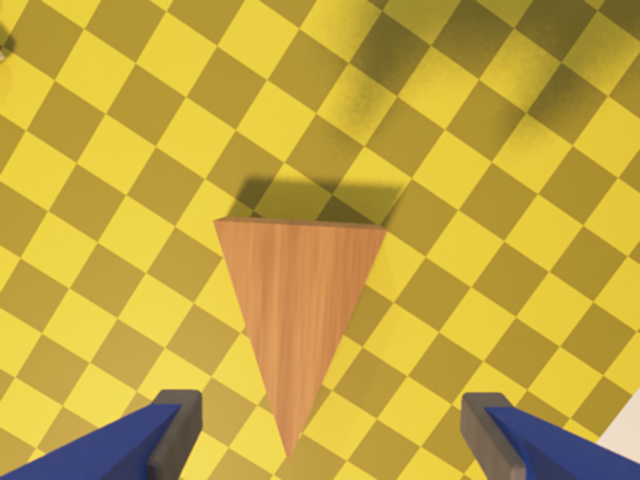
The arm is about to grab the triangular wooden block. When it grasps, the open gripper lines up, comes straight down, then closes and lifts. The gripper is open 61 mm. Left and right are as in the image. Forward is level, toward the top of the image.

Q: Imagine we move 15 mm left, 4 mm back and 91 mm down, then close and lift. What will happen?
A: It's held firmly, and lifts cleanly.

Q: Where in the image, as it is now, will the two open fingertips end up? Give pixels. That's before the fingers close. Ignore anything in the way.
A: (221, 315) and (360, 317)

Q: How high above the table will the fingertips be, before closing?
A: 24 mm

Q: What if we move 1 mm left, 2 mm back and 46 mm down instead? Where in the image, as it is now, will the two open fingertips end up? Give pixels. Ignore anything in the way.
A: (236, 348) and (416, 349)

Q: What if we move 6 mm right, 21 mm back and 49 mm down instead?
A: (256, 398) and (430, 400)

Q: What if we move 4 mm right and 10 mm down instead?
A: (226, 392) and (462, 394)

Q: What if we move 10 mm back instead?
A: (204, 450) and (458, 452)
